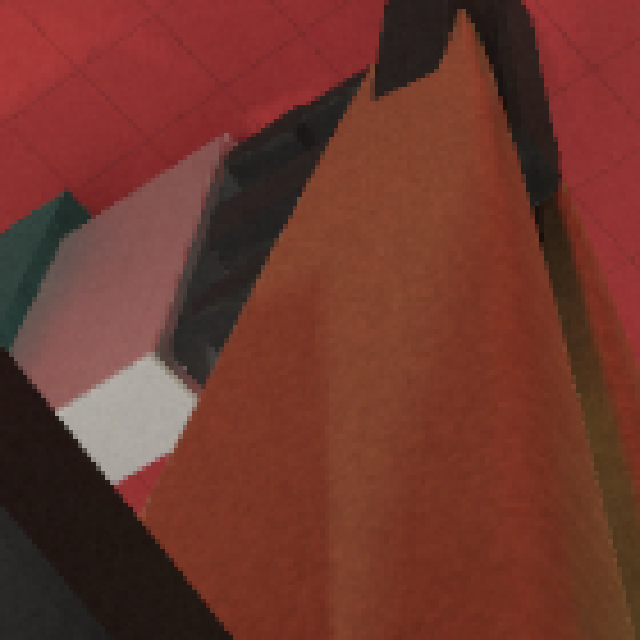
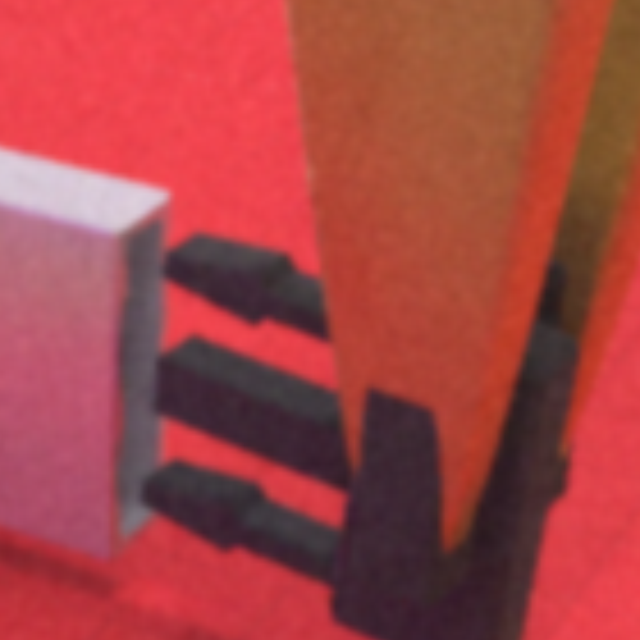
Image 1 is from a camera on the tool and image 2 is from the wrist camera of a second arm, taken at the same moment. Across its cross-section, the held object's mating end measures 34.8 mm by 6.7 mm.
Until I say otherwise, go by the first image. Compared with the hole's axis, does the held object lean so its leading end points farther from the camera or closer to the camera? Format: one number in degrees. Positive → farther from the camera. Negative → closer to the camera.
-6

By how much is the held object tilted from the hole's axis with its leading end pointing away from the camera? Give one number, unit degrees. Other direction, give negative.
-6

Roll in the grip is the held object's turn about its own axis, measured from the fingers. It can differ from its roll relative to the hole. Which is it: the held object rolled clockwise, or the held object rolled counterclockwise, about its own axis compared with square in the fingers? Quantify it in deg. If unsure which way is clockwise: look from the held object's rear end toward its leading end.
0°

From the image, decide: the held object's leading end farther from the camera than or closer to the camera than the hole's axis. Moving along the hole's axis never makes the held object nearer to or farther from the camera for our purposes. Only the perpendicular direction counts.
closer

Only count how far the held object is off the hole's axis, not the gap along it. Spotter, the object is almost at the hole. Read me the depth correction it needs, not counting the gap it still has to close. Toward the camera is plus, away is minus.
-1.8 mm

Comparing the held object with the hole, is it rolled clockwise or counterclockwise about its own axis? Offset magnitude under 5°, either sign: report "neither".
neither
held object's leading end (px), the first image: [225, 245]
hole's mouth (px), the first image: [224, 260]
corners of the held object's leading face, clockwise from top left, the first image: [227, 150], [256, 187], [223, 361], [186, 318]
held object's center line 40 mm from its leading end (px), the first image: [505, 77]
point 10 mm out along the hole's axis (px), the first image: [288, 220]
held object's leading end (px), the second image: [169, 371]
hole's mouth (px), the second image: [142, 381]
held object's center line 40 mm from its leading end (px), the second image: [506, 510]
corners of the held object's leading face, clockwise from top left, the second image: [164, 251], [200, 228], [173, 481], [139, 507]
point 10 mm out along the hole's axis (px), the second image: [225, 406]
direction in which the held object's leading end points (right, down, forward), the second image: [-0.84, -0.35, 0.41]
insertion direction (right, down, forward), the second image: [-0.88, -0.26, 0.40]
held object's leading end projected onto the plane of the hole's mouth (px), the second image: [151, 366]
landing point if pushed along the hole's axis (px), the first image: [212, 254]
